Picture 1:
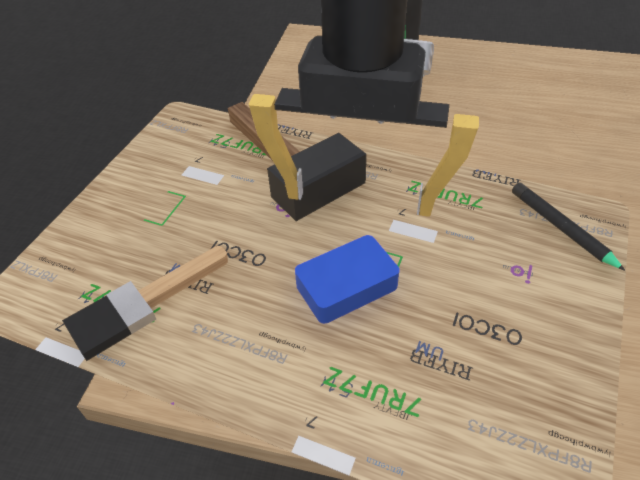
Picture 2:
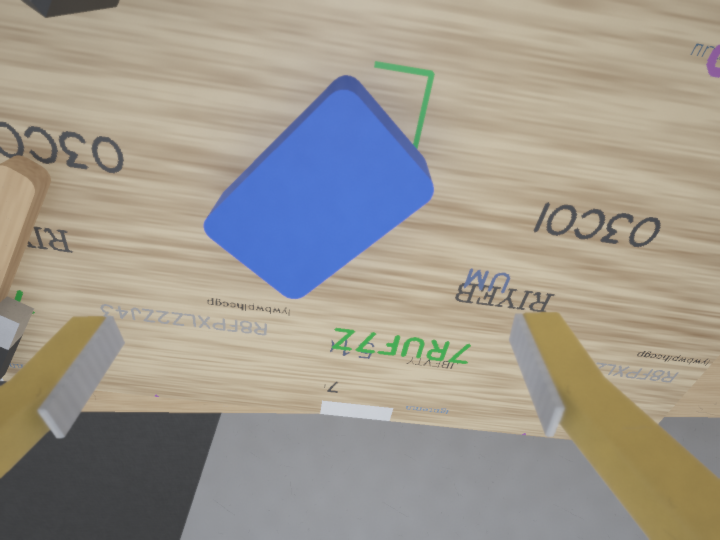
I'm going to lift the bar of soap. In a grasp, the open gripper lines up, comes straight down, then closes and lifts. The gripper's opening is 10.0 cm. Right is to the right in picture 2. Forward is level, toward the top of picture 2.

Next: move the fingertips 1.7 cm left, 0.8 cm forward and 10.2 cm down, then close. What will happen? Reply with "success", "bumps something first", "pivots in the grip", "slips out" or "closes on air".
bumps something first

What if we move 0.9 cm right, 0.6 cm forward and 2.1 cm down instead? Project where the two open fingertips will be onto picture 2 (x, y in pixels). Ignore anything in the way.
(176, 264) and (526, 260)

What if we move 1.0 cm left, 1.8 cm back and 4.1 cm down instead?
(161, 287) and (440, 285)

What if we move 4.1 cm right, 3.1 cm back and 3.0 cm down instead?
(302, 338) and (588, 335)

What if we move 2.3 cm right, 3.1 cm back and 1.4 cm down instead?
(242, 371) and (552, 369)

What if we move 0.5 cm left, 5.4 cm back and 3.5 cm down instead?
(192, 370) and (446, 369)

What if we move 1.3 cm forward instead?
(103, 290) and (522, 286)
